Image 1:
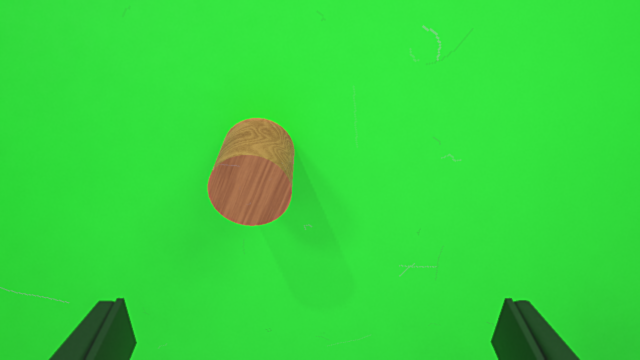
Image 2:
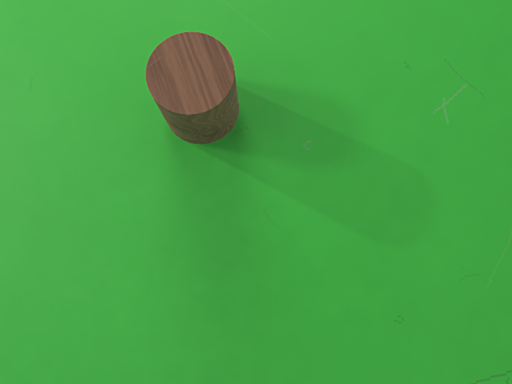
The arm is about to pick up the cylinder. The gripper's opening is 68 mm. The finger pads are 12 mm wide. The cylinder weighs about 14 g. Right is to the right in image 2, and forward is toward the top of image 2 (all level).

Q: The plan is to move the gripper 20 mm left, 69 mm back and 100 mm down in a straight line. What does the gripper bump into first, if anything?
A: The cylinder
